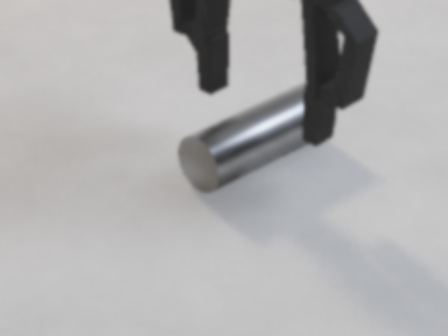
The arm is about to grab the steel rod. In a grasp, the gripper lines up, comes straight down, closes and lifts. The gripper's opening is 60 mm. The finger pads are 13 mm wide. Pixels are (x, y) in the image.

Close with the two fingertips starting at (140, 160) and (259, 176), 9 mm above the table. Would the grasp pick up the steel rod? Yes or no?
No
